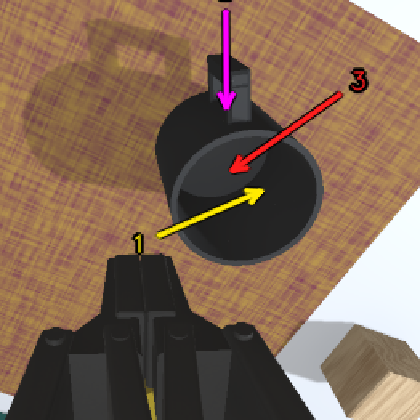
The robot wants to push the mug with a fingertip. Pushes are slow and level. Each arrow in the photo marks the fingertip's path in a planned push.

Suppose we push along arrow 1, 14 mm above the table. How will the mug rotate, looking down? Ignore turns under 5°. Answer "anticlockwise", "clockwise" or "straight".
anticlockwise
